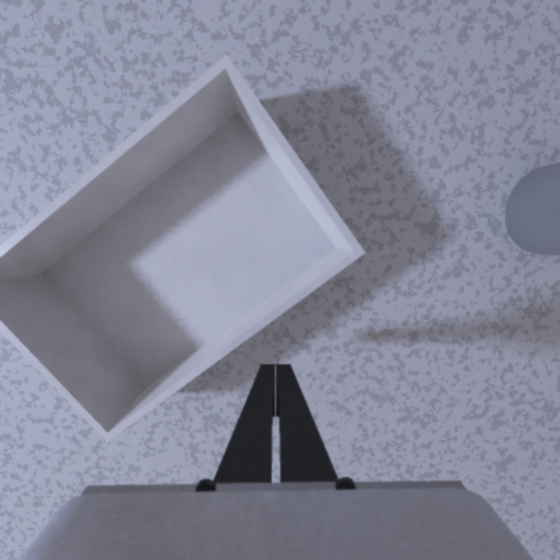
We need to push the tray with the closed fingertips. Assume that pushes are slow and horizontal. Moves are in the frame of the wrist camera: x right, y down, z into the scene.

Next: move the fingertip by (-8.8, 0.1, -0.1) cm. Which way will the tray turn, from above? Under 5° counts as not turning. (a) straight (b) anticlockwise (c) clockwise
c

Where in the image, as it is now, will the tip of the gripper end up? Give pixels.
(114, 372)

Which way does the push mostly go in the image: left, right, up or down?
left

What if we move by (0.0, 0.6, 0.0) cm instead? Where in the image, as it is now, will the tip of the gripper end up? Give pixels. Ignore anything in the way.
(275, 382)

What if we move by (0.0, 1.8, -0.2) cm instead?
(275, 404)

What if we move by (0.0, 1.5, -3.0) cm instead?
(274, 426)

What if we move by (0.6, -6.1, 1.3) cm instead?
(286, 260)

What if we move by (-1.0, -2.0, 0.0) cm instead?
(257, 333)

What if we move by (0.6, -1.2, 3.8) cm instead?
(285, 335)
